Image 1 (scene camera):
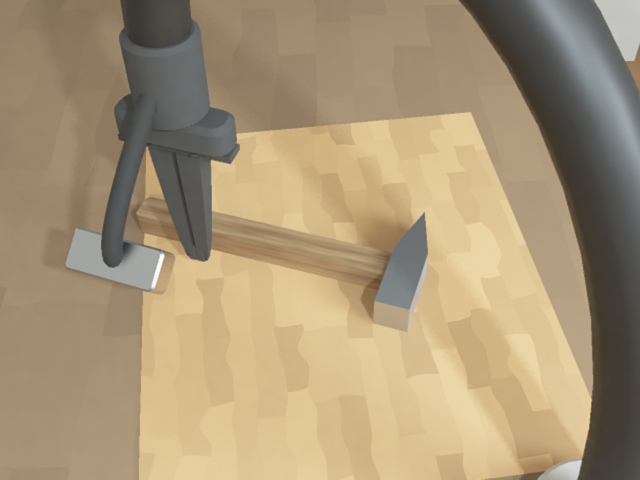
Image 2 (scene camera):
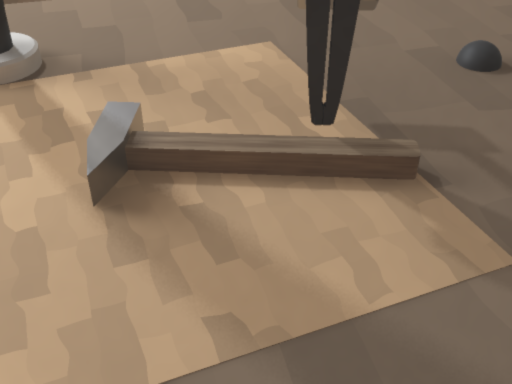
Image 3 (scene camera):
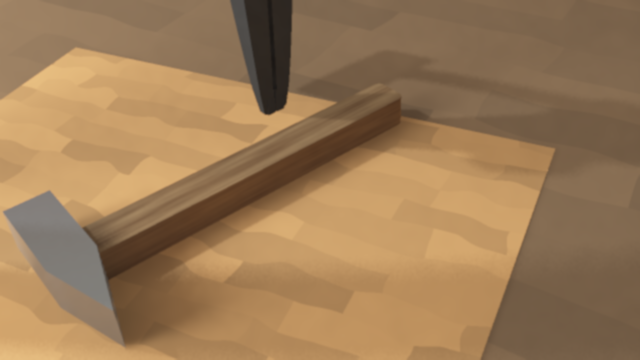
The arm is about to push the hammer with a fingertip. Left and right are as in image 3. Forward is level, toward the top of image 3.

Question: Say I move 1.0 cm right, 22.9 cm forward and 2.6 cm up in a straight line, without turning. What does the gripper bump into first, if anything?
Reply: Nothing
